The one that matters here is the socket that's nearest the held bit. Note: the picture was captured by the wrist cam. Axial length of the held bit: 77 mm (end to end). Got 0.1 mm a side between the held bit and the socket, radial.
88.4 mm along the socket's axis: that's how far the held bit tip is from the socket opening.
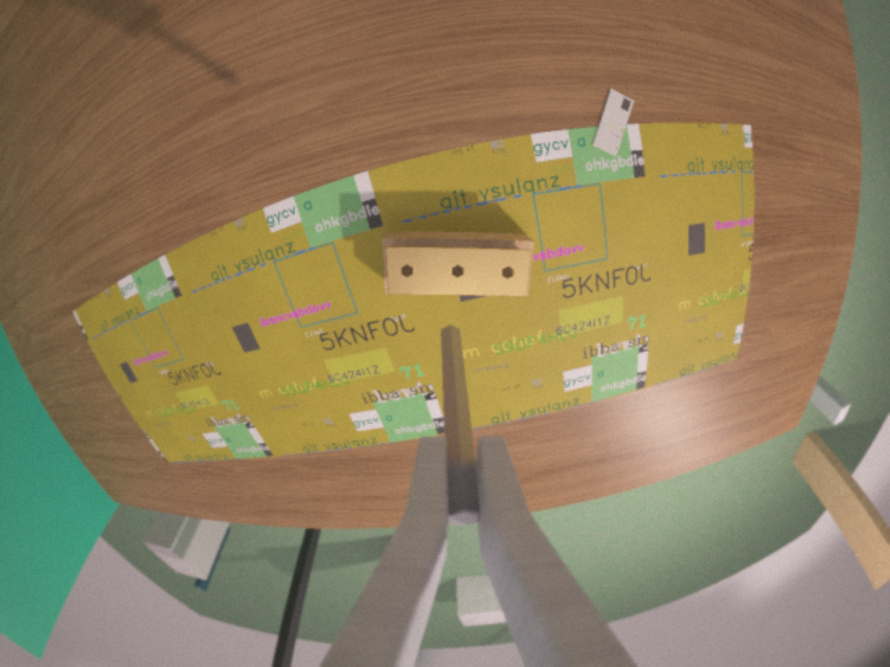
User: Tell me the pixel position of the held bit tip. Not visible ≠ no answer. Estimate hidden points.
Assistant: [450, 333]

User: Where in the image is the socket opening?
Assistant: [457, 271]

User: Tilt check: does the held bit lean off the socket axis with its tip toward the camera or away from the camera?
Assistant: Toward

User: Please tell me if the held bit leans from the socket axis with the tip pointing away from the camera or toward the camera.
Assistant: Toward

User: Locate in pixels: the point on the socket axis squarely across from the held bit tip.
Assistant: [467, 342]

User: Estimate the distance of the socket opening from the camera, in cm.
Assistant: 22.1 cm

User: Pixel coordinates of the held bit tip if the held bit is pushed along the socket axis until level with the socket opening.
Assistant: [446, 264]

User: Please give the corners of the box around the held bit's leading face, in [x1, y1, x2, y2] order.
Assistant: [442, 325, 458, 340]

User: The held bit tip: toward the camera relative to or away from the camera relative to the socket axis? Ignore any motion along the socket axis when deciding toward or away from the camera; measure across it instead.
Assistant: Toward
